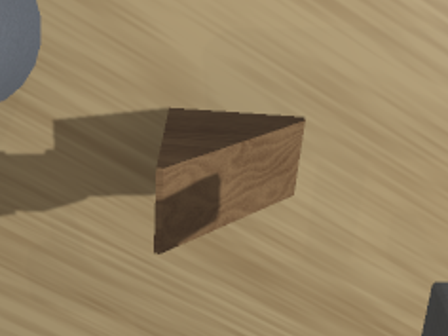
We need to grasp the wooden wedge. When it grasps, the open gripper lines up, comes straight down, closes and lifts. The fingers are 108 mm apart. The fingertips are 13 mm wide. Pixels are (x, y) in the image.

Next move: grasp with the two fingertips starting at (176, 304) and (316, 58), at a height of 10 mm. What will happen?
It's held firmly, and lifts cleanly.
